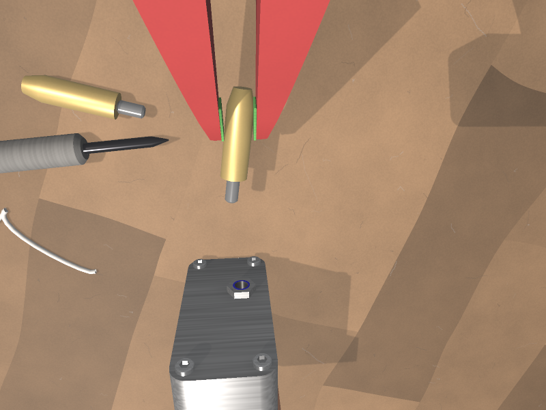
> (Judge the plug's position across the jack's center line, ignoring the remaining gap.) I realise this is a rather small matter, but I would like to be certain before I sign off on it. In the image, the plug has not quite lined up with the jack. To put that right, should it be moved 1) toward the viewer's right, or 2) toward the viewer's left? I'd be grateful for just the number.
1

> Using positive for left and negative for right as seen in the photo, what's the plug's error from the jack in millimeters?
+2.6 mm

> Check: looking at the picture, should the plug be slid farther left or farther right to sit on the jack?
Farther right

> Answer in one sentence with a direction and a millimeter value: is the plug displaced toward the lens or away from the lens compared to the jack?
It is displaced 10.1 mm away from the lens.

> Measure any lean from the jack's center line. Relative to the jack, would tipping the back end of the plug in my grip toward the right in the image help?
No

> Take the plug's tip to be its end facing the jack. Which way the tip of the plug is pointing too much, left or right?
It points too much to the left.
